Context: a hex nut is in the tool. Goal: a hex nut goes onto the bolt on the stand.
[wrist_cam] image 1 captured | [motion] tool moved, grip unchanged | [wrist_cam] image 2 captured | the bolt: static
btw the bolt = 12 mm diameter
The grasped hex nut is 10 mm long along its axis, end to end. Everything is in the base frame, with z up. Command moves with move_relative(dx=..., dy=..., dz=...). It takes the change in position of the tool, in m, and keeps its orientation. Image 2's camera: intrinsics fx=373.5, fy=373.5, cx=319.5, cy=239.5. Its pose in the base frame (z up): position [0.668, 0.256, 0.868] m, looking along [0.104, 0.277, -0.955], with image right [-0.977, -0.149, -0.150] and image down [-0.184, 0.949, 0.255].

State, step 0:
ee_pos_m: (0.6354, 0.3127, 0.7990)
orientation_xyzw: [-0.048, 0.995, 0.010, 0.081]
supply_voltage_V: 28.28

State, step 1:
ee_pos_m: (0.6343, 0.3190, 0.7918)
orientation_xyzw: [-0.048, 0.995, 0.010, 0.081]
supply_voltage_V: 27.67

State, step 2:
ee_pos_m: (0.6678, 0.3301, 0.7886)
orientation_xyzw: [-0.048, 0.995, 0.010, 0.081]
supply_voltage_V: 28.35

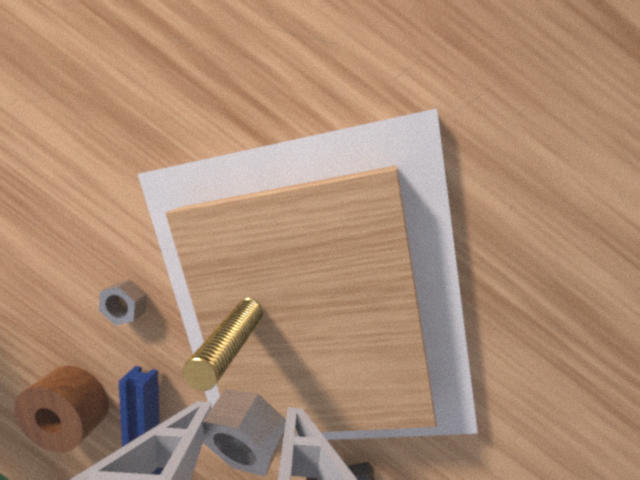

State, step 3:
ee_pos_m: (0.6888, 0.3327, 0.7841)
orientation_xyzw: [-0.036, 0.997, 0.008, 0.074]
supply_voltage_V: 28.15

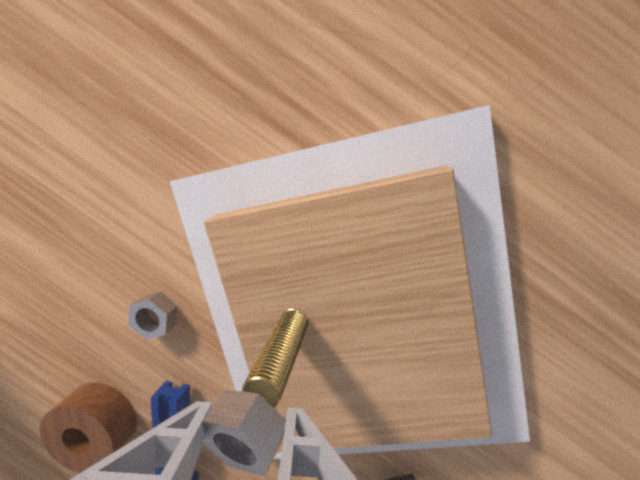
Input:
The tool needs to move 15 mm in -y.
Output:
move_relative(dx=0.0000, dy=-0.0150, dz=0.0000)
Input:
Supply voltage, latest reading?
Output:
28.15 V
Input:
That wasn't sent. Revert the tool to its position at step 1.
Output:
move_relative(dx=-0.0545, dy=-0.0137, dz=0.0077)
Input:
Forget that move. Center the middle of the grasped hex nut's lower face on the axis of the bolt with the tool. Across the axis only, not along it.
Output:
move_relative(dx=0.0003, dy=-0.0020, dz=0.0000)
